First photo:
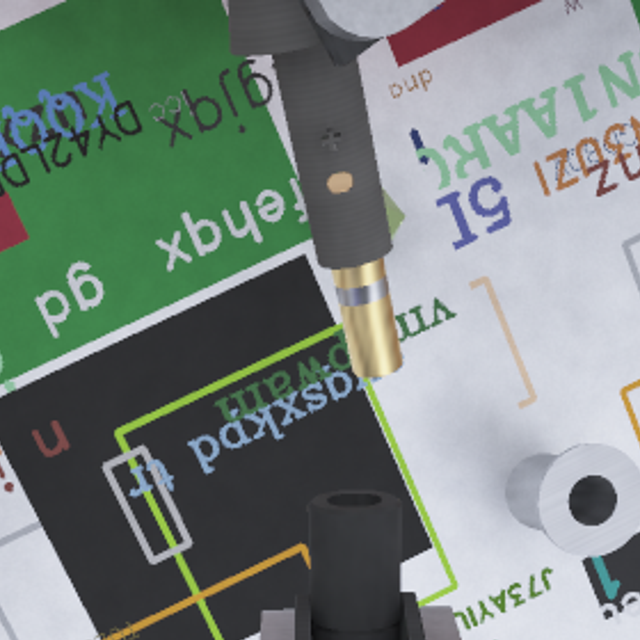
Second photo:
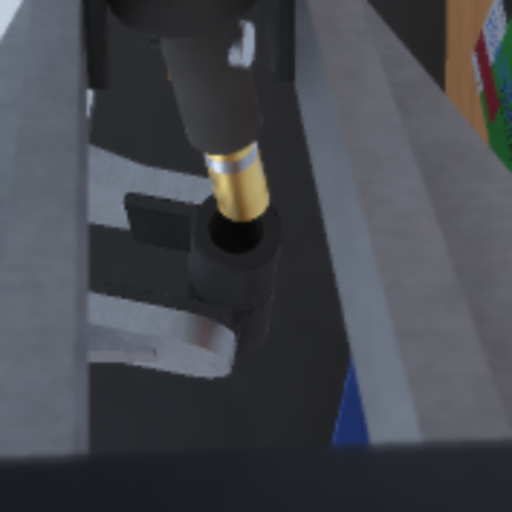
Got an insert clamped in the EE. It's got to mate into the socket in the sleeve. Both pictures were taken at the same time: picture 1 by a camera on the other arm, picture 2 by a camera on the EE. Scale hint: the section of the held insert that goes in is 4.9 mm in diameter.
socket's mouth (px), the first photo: (354, 499)
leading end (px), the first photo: (378, 367)
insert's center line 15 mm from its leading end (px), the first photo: (346, 211)
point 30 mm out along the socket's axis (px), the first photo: (350, 173)
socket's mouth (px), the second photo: (236, 228)
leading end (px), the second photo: (243, 201)
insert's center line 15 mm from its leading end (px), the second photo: (216, 97)
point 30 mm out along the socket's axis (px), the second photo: (247, 92)
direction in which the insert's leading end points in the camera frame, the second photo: [0.22, 0.70, 0.67]
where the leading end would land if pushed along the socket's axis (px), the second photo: (239, 252)
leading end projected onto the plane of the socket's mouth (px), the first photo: (379, 497)
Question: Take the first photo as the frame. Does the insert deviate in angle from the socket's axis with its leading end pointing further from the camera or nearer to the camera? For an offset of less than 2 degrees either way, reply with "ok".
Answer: further
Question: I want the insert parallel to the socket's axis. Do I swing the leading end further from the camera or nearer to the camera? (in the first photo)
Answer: nearer
